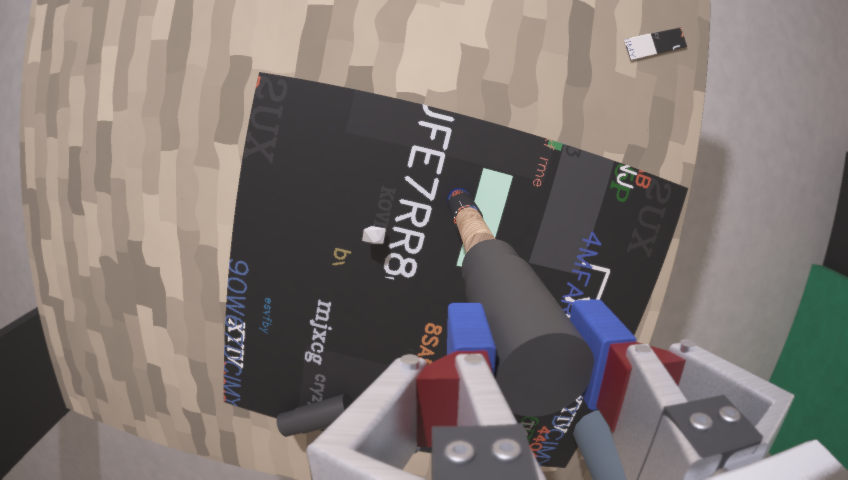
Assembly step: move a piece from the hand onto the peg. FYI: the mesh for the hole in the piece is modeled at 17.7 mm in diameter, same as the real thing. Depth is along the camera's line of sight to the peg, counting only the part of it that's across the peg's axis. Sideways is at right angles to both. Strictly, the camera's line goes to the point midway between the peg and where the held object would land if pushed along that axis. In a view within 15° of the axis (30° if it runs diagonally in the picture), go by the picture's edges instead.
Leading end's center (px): [490, 266]
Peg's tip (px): [482, 248]
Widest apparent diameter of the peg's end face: 33 px
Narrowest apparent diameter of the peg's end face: 31 px
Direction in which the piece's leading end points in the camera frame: [-0.05, -0.31, 0.95]
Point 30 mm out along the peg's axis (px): [490, 266]
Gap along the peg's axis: 30 mm
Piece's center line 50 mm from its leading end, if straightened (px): [511, 313]
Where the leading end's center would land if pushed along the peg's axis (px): [481, 248]
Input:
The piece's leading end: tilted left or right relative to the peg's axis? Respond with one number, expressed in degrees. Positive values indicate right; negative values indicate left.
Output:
-1
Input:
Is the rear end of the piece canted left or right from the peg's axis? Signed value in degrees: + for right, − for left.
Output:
+1
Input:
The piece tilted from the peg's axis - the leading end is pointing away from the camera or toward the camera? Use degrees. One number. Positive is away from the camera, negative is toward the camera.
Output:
-4
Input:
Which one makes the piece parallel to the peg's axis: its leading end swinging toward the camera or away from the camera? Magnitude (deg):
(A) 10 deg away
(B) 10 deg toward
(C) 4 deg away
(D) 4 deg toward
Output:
C
